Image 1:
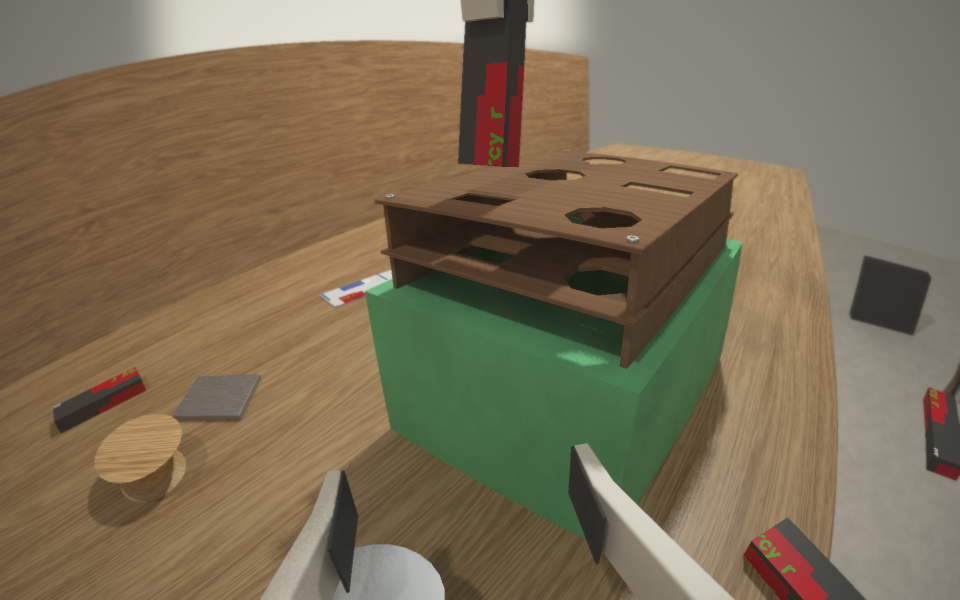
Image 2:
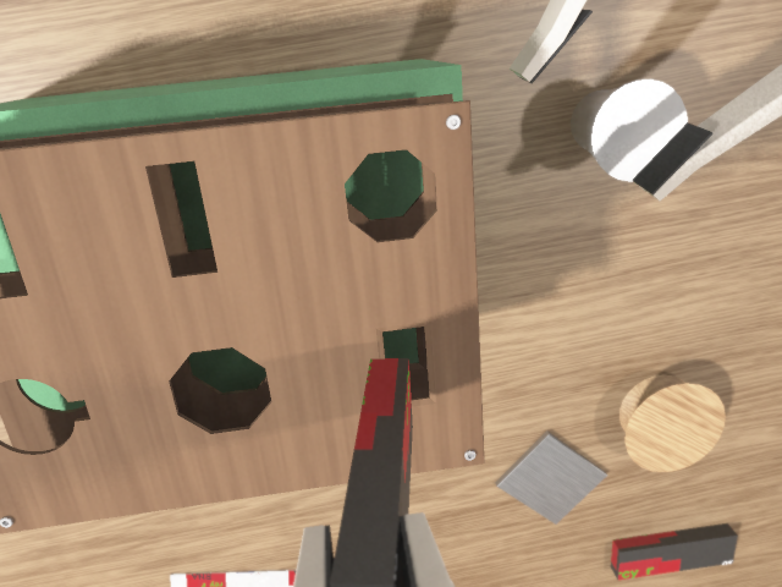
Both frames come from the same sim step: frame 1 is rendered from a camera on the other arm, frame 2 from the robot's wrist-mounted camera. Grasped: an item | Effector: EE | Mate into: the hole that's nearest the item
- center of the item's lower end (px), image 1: (488, 165)
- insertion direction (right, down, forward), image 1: [0.05, 0.90, 0.43]
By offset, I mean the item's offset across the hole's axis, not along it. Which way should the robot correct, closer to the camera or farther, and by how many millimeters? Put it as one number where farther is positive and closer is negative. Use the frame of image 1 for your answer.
-6.0 mm
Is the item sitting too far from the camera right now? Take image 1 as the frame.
Yes
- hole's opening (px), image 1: (481, 197)
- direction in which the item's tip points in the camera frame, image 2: [0.06, -0.40, 0.91]
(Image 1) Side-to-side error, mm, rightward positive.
3.3 mm
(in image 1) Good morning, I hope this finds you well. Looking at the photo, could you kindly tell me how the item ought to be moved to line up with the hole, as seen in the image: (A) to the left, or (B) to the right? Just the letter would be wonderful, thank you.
A
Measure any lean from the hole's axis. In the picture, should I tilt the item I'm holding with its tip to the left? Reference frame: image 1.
No
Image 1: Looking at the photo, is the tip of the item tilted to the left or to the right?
To the left.
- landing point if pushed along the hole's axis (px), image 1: (489, 193)
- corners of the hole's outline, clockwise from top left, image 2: (382, 333), (424, 327), (430, 399), (390, 404)
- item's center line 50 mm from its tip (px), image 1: (493, 56)
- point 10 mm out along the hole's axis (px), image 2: (411, 381)
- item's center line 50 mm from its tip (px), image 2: (380, 504)
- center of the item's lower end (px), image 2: (392, 393)
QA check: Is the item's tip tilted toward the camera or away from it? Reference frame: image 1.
The tip is tilted 8° toward the camera.
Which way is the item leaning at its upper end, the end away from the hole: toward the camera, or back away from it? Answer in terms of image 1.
Back away from it
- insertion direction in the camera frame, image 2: [-0.11, -0.37, 0.92]
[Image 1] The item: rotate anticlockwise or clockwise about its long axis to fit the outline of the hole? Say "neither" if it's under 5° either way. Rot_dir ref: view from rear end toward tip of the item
neither
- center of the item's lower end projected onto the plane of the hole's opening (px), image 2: (387, 372)
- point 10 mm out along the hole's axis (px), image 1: (480, 175)
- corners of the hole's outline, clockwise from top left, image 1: (448, 197), (468, 190), (516, 197), (497, 204)
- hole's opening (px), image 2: (407, 367)
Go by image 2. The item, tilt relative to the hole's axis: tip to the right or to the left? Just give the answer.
right
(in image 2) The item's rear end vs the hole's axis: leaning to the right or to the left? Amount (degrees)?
left, 10°
